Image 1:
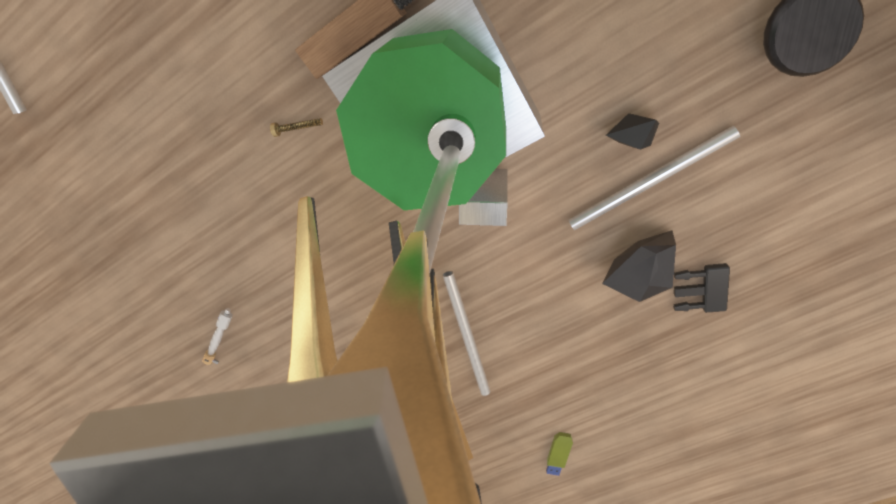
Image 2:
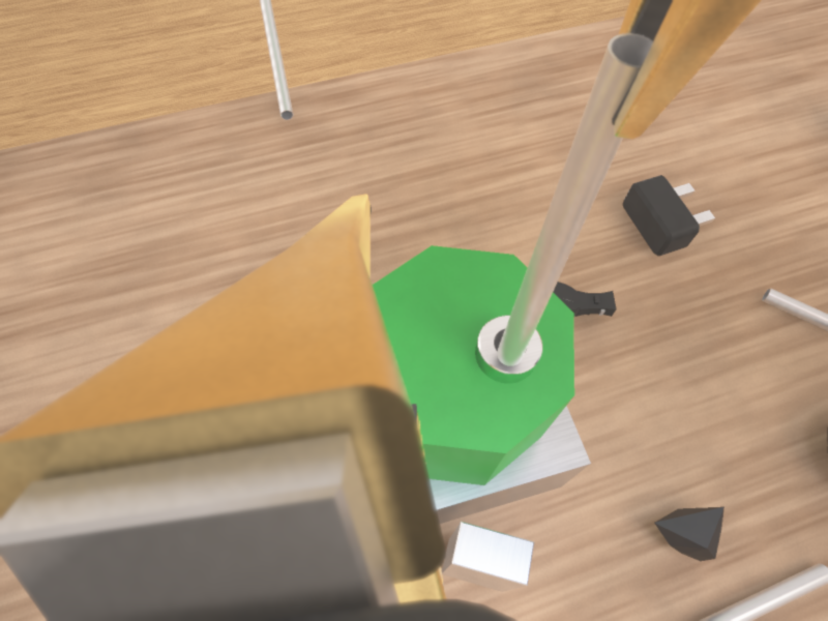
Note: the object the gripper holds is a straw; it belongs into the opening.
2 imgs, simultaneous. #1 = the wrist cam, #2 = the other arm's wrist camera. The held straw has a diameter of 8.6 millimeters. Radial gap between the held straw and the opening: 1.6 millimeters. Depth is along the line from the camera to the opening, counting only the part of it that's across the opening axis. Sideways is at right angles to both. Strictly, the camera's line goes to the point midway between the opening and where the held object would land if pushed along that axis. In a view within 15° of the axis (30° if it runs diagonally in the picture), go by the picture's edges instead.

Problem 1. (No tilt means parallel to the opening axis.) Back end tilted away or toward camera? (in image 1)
toward
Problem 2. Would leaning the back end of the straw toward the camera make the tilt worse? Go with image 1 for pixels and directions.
Yes
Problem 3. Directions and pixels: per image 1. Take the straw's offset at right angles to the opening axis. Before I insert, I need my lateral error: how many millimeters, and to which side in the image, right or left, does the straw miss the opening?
1.7 mm, right
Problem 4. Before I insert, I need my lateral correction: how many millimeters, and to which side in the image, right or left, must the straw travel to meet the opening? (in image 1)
1.7 mm, left
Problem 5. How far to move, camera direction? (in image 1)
4.8 mm toward the camera.
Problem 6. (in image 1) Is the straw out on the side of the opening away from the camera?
Yes
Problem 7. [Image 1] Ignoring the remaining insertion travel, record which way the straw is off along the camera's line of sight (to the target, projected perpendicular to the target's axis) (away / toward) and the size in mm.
Away, 4.8 mm
